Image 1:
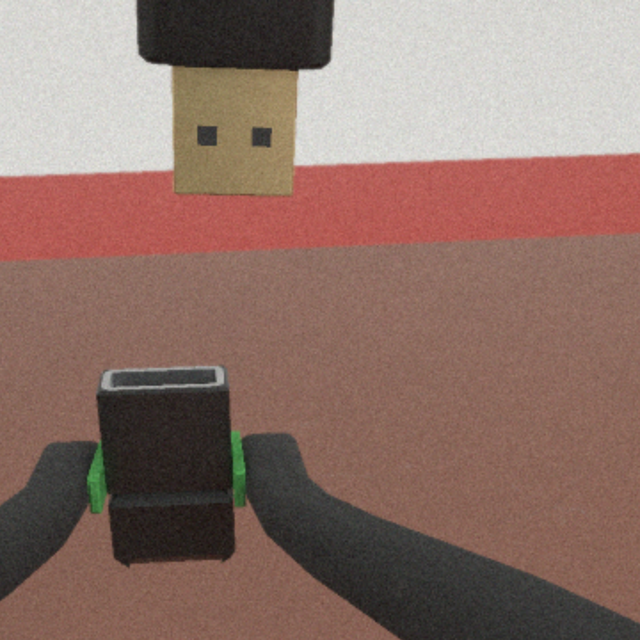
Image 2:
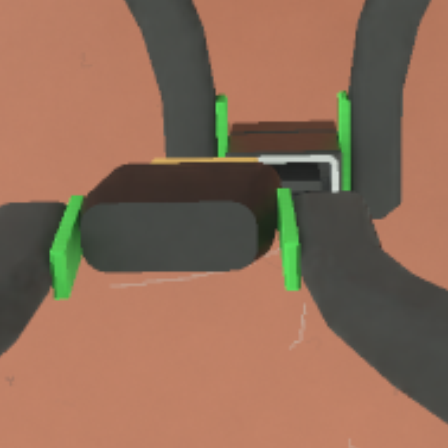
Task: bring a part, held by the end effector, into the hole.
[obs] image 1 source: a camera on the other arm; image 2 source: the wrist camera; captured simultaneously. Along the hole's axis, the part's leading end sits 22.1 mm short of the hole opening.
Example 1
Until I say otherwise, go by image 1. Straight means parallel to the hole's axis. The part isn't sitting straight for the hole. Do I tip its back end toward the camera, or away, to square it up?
Away
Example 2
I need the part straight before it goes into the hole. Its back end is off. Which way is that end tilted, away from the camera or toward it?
Toward the camera.
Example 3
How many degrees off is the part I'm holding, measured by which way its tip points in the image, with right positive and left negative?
-3°
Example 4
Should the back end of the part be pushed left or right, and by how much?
Left, 3°
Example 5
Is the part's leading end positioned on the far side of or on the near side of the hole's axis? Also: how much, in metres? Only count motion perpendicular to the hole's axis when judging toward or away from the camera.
0.006 m to the near side
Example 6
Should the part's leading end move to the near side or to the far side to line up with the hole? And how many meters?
0.006 m to the far side
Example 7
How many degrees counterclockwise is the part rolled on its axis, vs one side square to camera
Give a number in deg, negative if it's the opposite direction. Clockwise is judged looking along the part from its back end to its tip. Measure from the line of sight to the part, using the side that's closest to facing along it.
2
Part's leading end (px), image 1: [232, 190]
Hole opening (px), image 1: [163, 378]
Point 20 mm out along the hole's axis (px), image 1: [150, 202]
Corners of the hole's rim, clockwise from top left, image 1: [111, 372], [215, 368], [216, 383], [108, 387]
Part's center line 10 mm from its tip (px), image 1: [234, 85]
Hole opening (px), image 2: [284, 181]
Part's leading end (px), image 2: [206, 177]
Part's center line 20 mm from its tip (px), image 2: [185, 210]
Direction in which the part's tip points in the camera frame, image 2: [0.02, -0.26, 0.97]
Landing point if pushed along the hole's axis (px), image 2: [215, 140]
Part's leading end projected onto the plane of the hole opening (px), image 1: [239, 392]
